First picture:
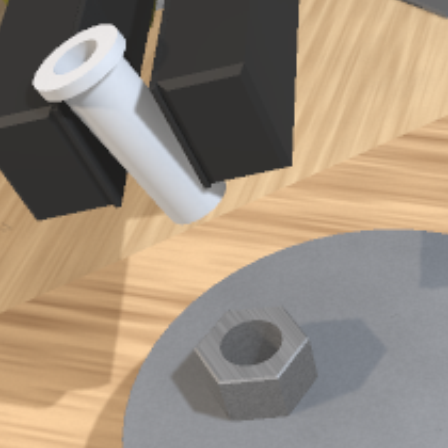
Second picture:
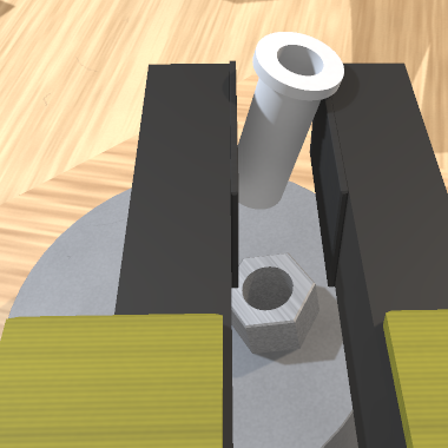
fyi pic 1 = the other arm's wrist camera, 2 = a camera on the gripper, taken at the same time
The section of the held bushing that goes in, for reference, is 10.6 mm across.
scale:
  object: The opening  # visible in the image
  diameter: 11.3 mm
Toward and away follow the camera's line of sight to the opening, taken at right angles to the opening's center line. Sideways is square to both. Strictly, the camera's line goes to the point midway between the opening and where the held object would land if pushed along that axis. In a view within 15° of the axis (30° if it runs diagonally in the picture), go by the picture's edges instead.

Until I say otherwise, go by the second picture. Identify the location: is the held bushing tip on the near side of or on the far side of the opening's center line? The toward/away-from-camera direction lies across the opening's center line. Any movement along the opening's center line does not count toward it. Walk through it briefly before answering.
The second picture: leading end at (254, 187), opening at (267, 288)
The first picture: leading end at (198, 200), opening at (251, 342)
Let g be the gap along the axis, d the offset away from the second picture's camera, and s the offset to the right in the second picture
s ≈ 1.9 mm
In the second picture it looks 18.3 mm out along the axis: 0.57 g + 0.82 d - 0.01 s = 18.3
In the first picture it looks 24.5 mm out along the axis: 0.7 g - 0.71 d + 0.1 s = 24.5
Solving: g = 33.7 mm, d = -1.1 mm
So: near side
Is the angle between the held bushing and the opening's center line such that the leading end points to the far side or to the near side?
far side
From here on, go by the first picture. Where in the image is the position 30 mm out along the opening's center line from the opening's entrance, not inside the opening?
(215, 219)
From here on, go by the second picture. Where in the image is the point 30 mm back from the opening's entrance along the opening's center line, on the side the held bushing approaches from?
(246, 197)
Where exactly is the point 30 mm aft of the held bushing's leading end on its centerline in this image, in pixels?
(299, 61)
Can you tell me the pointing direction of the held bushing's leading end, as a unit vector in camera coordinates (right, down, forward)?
[-0.23, 0.69, 0.68]
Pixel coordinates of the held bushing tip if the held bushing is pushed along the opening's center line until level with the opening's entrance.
(277, 290)
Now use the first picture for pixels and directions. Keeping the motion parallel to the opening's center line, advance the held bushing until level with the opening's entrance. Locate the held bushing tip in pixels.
(240, 339)
